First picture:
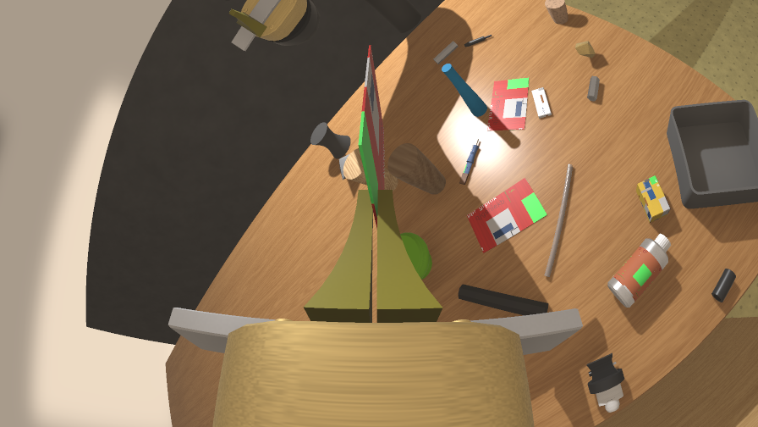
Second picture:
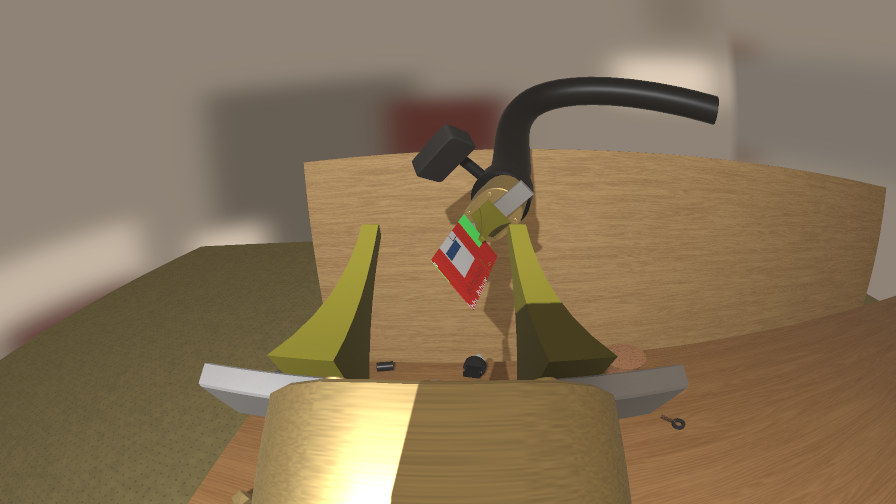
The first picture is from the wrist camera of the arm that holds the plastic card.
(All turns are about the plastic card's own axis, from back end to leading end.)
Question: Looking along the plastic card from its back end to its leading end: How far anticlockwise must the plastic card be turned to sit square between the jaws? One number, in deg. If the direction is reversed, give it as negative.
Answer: -8

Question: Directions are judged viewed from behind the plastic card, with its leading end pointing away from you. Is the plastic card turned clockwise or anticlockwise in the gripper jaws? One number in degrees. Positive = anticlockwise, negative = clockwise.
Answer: 8

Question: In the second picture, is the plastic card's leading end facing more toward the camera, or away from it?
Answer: Toward
